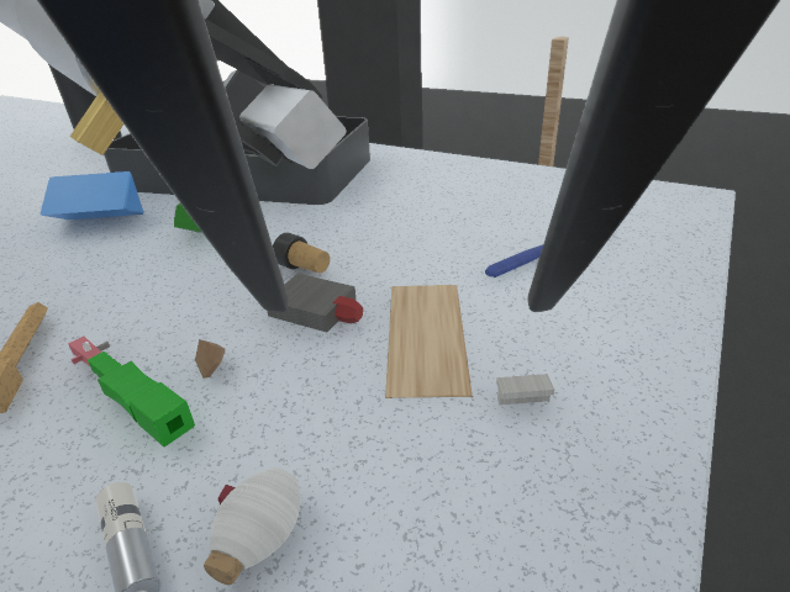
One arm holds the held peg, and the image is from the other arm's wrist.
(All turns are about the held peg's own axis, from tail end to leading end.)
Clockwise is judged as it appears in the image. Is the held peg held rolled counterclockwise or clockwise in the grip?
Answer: clockwise
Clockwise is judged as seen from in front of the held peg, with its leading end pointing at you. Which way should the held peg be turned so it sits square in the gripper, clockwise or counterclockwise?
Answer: counterclockwise
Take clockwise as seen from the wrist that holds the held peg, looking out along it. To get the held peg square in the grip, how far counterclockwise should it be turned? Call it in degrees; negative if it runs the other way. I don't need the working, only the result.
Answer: -8
